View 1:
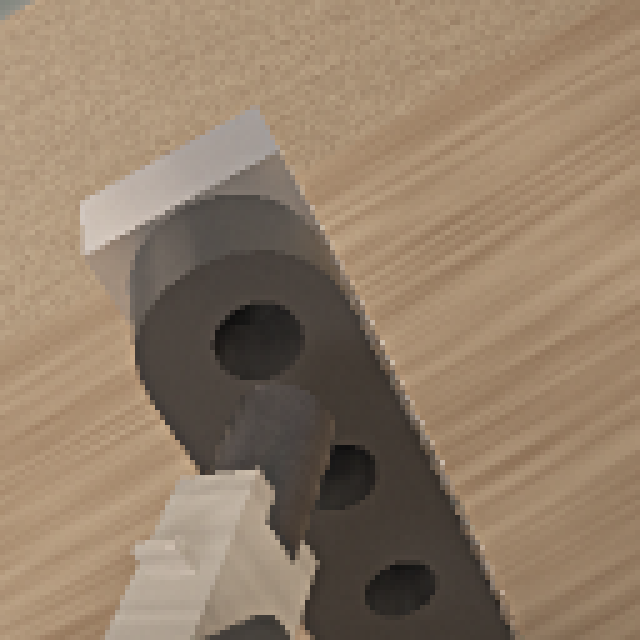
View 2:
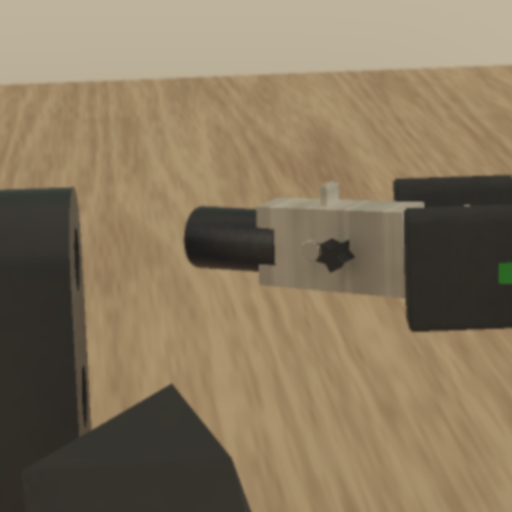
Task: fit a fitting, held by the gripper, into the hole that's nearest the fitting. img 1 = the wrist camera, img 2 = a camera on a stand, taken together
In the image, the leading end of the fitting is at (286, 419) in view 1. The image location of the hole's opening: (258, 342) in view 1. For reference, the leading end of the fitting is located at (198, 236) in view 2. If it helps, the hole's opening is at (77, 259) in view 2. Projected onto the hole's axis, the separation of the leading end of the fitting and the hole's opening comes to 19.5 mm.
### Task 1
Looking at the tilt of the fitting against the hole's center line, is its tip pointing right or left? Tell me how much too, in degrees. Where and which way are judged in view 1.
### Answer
right, 26 deg
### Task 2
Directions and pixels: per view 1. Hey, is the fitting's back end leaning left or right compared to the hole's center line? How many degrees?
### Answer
left, 26 deg
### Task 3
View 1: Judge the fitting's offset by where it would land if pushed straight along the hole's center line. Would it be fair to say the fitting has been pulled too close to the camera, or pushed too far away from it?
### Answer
pulled
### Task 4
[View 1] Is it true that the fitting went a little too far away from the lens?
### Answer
No
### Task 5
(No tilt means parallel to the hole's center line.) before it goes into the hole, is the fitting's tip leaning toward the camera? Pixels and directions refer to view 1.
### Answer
yes
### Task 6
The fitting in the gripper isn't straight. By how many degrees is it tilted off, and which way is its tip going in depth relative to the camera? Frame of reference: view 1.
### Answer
6°, tip toward the camera
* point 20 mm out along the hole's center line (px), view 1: (289, 447)
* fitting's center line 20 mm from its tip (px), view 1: (225, 584)
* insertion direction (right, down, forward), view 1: [0.00, -0.56, 0.83]
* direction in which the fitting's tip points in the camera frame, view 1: [0.39, -0.69, 0.61]
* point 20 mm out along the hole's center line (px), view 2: (201, 254)
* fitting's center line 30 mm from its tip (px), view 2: (367, 247)
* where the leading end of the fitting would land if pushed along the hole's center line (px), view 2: (76, 241)
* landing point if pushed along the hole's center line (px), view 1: (256, 319)
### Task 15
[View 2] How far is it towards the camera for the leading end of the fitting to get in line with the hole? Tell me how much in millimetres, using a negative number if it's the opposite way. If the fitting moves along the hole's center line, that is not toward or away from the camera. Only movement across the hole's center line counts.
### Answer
0.5
